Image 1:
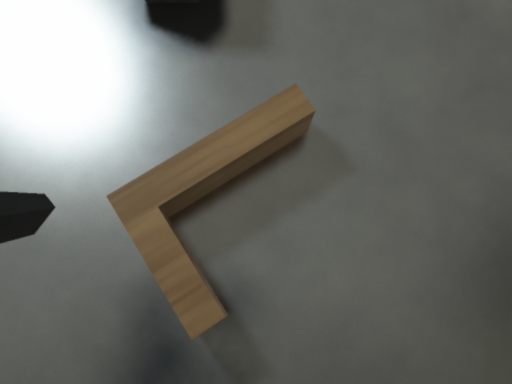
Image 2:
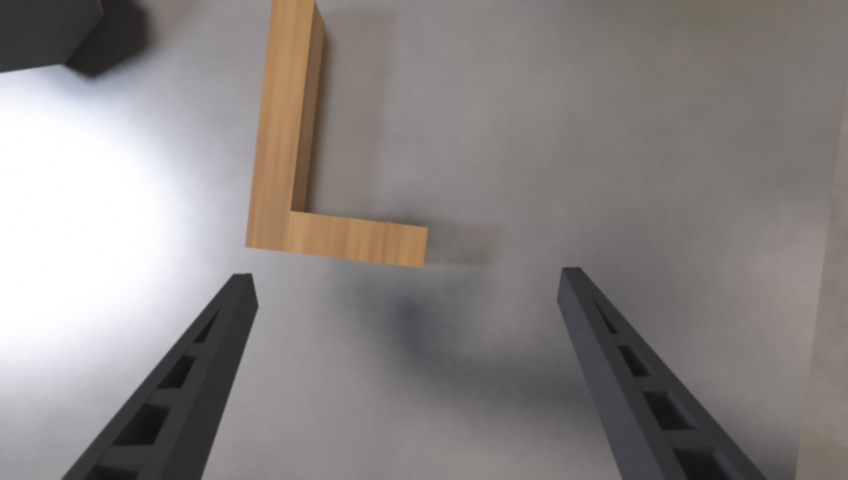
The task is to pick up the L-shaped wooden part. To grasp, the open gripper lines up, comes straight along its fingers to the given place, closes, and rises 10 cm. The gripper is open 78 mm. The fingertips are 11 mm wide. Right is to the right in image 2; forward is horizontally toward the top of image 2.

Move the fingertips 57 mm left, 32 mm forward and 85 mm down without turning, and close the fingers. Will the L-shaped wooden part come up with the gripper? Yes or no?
No

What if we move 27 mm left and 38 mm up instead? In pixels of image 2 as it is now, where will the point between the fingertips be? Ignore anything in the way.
[265, 312]

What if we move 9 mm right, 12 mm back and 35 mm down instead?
[435, 312]

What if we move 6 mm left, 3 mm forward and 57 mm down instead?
[392, 260]

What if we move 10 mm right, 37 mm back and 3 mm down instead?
[445, 426]
